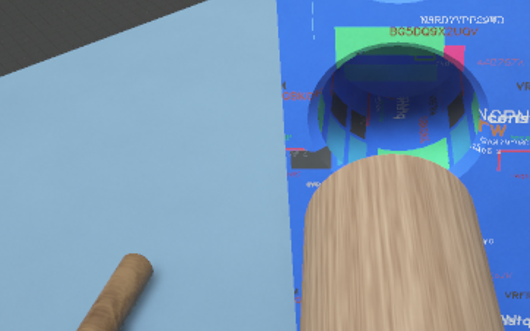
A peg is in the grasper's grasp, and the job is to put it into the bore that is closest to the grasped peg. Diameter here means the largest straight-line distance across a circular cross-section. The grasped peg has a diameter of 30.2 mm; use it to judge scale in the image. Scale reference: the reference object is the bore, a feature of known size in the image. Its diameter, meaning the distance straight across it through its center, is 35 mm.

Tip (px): (390, 225)
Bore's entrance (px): (398, 122)
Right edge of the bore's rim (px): (480, 122)
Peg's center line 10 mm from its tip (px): (394, 270)
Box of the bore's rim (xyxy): [317, 51, 480, 188]
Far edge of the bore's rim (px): (399, 188)
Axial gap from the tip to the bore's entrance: 32.2 mm
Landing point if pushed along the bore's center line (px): (389, 114)
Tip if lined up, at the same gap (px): (401, 234)

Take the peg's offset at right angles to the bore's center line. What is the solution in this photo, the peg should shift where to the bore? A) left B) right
B

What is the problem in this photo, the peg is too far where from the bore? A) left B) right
A

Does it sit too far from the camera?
No.

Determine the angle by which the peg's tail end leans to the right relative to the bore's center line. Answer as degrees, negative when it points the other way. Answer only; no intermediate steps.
4

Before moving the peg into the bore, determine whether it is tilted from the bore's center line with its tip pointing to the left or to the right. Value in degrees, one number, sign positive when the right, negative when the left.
-4
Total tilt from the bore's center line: 4 degrees
